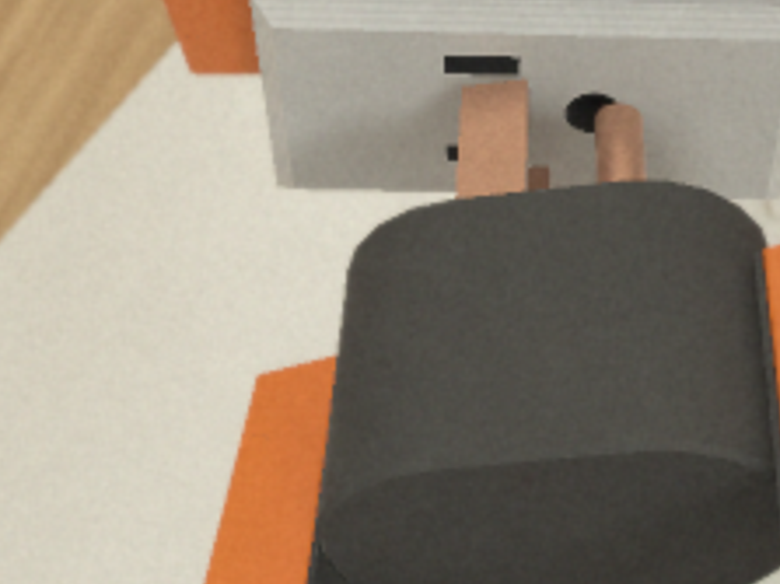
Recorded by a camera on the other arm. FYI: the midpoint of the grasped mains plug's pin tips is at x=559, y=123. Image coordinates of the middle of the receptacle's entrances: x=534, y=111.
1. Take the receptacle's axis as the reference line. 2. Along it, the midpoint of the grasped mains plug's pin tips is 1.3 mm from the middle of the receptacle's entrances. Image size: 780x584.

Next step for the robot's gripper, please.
Twist the grasped mains plug 11 degrees clockwise, as seen from its rear end. Shift the grasped mains plug 2.5 mm left. Then guide it straight in.
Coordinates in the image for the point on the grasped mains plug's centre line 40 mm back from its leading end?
x=561, y=498
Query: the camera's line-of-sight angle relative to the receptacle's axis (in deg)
47 degrees
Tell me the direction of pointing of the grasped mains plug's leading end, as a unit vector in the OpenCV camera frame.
[-0.01, -0.68, 0.74]
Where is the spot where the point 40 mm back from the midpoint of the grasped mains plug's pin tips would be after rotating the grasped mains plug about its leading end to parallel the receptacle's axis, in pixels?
x=556, y=496
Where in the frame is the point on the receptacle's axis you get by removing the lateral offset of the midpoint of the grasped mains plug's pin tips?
x=534, y=121
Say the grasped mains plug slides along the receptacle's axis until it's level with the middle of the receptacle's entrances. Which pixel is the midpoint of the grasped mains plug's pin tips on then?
x=559, y=113
